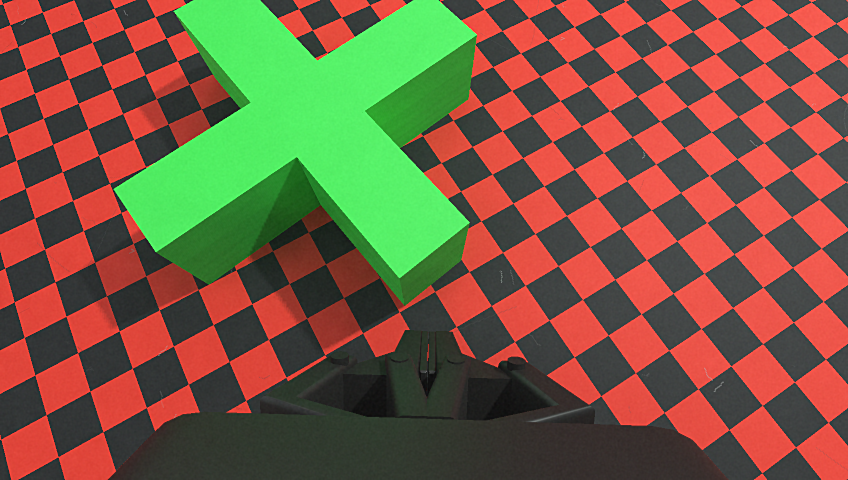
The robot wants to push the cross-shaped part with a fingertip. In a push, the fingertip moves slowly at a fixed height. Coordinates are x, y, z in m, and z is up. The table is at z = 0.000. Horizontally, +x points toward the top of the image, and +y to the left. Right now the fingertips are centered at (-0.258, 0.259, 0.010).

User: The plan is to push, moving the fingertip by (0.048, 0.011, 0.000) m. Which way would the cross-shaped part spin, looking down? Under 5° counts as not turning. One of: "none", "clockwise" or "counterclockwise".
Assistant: counterclockwise
